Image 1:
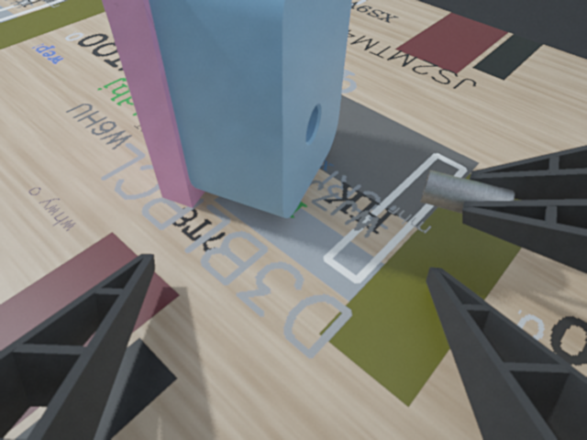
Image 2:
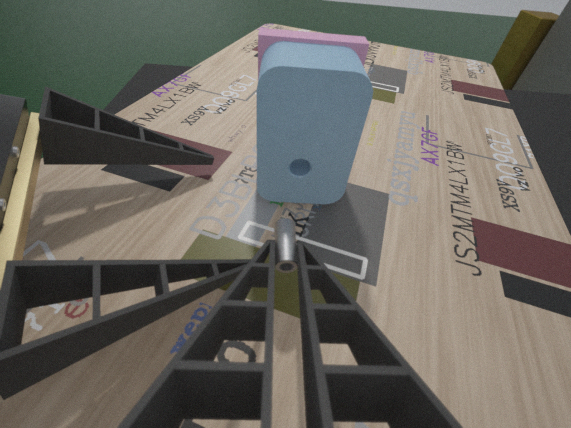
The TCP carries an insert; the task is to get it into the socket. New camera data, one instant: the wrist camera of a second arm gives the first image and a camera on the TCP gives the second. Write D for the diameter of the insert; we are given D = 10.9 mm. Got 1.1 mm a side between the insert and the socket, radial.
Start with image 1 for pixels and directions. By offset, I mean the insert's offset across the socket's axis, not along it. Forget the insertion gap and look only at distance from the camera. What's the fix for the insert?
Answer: Move it away from the camera.

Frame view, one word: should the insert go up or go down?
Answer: up

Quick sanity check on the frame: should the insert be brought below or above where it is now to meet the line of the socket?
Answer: Above
